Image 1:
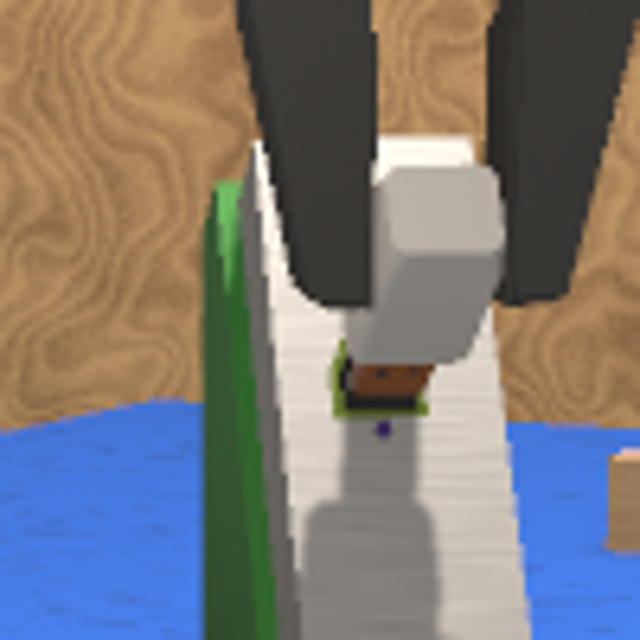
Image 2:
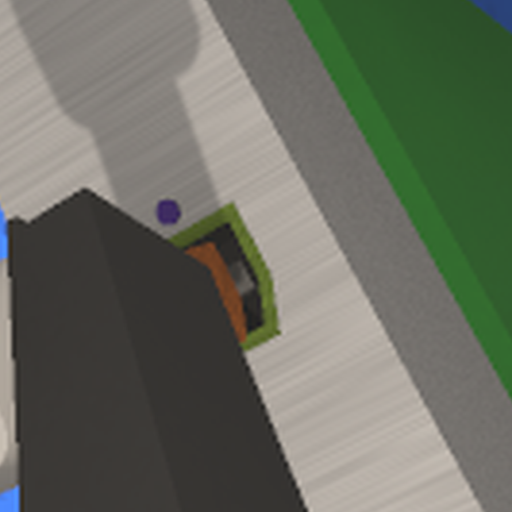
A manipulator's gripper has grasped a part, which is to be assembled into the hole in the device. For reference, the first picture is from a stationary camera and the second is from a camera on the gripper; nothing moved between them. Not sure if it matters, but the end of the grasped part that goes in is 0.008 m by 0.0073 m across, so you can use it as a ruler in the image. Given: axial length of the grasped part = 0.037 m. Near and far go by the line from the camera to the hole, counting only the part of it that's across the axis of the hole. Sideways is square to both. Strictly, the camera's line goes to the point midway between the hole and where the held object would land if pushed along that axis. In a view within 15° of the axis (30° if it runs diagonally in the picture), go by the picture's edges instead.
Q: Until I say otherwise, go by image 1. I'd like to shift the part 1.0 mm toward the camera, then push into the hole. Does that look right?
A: Yes. It's already straight, so go ahead.
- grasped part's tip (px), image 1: (385, 366)
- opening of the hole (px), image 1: (377, 378)
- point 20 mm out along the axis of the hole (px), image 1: (407, 297)
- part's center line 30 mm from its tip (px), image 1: (432, 241)
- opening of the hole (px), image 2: (210, 292)
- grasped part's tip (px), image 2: (196, 309)
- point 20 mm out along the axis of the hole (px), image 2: (74, 338)
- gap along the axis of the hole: 1.7 mm
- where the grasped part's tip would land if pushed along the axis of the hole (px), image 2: (206, 306)
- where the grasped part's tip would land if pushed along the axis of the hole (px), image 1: (383, 372)
